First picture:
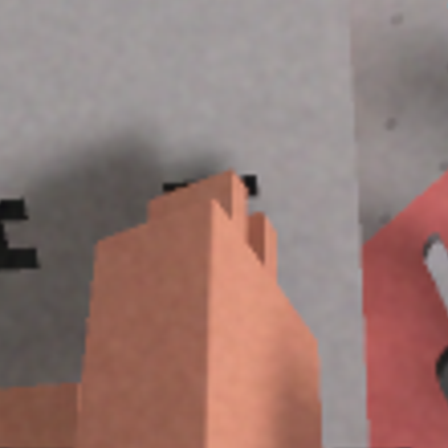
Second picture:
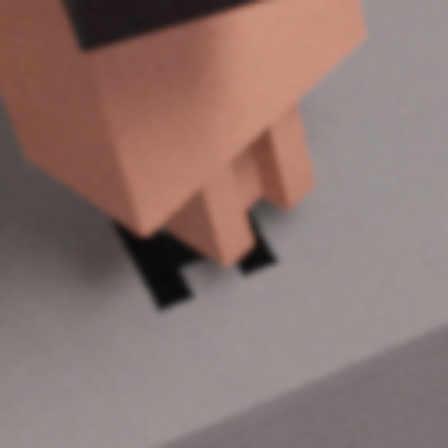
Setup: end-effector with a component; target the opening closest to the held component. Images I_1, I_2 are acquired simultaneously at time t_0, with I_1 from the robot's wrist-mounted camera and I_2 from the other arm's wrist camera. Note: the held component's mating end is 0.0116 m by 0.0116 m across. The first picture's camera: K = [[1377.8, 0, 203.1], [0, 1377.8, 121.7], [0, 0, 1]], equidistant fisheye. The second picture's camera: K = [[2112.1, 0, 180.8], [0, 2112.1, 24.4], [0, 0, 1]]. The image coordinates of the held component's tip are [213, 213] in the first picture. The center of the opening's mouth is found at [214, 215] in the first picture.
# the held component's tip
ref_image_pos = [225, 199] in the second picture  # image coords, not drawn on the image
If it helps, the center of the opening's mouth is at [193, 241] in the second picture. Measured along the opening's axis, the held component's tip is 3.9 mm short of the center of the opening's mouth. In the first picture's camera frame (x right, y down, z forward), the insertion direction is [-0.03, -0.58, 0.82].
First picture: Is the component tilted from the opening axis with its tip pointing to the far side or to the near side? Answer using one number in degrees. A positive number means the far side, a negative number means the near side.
-4.1
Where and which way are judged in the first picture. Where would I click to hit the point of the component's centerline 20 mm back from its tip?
[210, 334]
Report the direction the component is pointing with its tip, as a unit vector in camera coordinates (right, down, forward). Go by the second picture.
[0.20, 0.70, 0.69]
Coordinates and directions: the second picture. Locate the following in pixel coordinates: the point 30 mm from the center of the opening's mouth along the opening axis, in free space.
[153, 10]
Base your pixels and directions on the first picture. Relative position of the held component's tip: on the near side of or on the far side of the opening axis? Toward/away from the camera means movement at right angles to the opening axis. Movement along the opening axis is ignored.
near side
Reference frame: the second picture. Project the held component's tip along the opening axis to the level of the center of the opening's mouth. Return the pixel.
[230, 227]
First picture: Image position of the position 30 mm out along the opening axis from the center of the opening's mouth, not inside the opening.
[223, 385]
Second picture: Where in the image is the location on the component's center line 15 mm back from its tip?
[193, 85]
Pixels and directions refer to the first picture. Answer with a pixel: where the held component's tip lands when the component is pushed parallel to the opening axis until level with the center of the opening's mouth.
[212, 194]
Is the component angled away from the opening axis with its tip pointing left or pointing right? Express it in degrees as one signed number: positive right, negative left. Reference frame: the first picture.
3.1
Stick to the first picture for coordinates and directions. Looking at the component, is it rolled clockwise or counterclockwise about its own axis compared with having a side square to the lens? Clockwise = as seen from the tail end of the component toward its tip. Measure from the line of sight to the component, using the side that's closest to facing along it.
counterclockwise
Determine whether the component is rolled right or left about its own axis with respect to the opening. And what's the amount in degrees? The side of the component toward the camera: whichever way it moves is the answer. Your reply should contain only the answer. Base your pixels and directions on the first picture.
left, 22.2 deg
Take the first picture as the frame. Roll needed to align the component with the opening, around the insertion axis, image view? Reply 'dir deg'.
cw 22.2
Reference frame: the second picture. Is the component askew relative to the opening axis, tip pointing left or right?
right
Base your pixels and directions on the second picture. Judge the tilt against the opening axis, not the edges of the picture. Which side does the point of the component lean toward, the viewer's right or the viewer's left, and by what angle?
The viewer's right, 4.7°
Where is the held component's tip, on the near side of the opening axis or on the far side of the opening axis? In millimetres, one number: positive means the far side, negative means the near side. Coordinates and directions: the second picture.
0.9
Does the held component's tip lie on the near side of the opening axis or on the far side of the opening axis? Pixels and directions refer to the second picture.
far side
